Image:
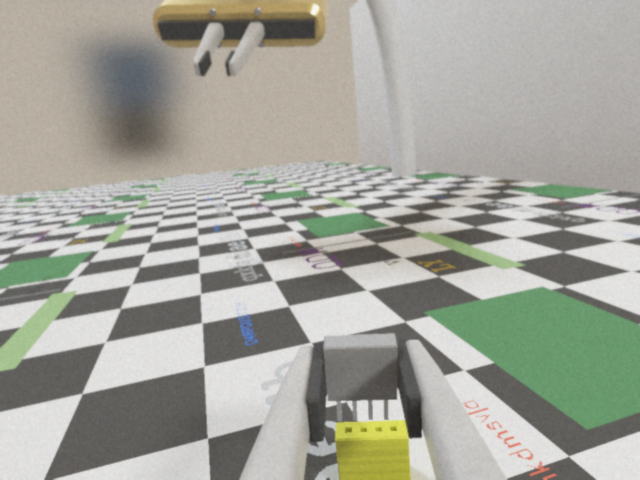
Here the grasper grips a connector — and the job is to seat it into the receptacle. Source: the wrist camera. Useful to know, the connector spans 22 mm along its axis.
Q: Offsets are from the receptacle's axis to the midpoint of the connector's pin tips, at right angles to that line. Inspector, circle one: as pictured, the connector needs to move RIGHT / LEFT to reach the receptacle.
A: Right

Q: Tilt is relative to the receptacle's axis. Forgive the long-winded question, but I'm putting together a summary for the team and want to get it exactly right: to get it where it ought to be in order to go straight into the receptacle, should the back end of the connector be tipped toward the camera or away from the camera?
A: Away

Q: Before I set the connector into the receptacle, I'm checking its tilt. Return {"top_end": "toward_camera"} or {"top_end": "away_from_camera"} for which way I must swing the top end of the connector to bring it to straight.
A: {"top_end": "away_from_camera"}

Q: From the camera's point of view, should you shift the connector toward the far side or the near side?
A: The far side

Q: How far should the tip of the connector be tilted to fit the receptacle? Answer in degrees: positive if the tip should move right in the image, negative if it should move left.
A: +2°

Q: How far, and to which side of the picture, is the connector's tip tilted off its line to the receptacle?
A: 2° to the left
